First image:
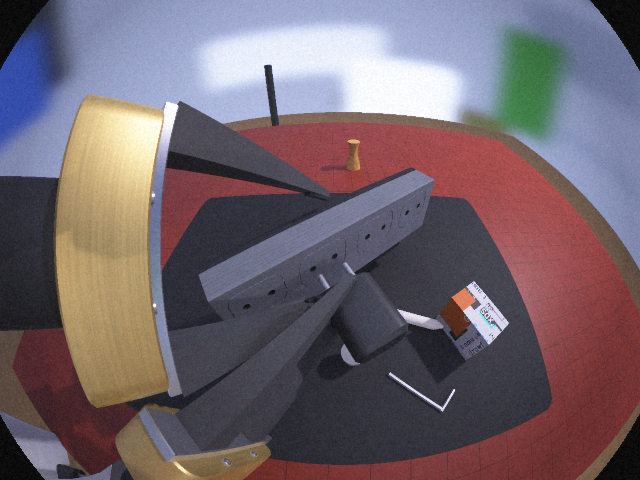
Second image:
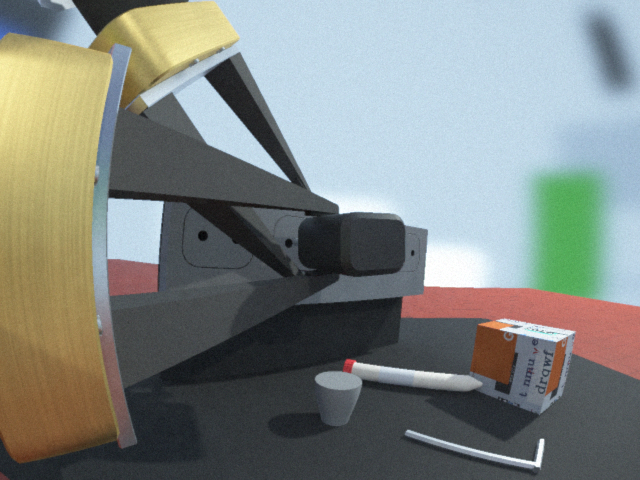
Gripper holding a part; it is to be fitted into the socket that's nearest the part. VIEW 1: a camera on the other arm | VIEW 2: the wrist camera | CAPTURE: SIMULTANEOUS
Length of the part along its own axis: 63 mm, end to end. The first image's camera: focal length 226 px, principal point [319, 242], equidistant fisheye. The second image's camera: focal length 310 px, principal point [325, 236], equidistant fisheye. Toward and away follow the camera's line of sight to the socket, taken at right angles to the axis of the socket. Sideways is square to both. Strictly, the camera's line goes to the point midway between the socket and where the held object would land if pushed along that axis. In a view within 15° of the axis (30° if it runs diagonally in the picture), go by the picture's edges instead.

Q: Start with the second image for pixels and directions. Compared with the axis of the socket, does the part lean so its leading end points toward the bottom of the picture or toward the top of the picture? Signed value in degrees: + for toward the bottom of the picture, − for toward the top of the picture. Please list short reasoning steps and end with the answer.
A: Leading end at [310, 242]
50 mm back along its center line: [360, 243]
If it were straight, that would be at [374, 245]
The difference has a component of 0.7 px toward the top of the picture
At about 2.23 px/mm, that's 0.7 / 2.23 = 0.3 mm
Its rear end leans asin(0.3 / 50) = 0° that way
Answer: 0
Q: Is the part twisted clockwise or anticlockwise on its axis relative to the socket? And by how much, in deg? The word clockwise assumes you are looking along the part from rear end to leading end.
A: anticlockwise, 5°
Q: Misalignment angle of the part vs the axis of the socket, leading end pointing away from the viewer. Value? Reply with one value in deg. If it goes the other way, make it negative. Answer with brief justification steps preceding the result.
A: If it were straight, the part would be seen about 36° from end-on
It's seen about 26° from end-on
Its rear end leans 36 - 26 = 10° toward the viewer, so its leading end points away from the viewer
Answer: +10
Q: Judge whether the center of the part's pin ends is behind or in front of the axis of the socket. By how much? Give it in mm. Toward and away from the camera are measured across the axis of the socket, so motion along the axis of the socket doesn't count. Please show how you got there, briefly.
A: The second image: leading end at [310, 242], socket at [302, 244]
The first image: leading end at [331, 270], socket at [324, 262]
Let g be the gap along the axis, d the offset away from the second image's camera, and s the offset downward in the second image
s ≈ -1.4 mm
In the second image it looks 5.1 mm out along the axis: 0.56 g + 0.83 d + 0.01 s = 5.1
In the first image it looks 7.4 mm out along the axis: 0.85 g + 0.21 d + 0.49 s = 7.4
Solving: g = 9.6 mm, d = -0.3 mm
Answer: in front, 0.3 mm
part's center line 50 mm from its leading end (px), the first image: [372, 329]
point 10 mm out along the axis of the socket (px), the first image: [332, 271]
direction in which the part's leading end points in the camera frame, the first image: [-0.43, -0.62, 0.65]
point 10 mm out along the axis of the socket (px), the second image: [311, 244]
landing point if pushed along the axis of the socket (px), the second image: [301, 242]
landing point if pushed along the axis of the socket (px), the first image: [323, 261]
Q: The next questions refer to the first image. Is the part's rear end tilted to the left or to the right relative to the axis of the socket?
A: left
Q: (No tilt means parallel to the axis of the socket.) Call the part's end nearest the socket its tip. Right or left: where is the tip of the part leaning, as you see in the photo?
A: right
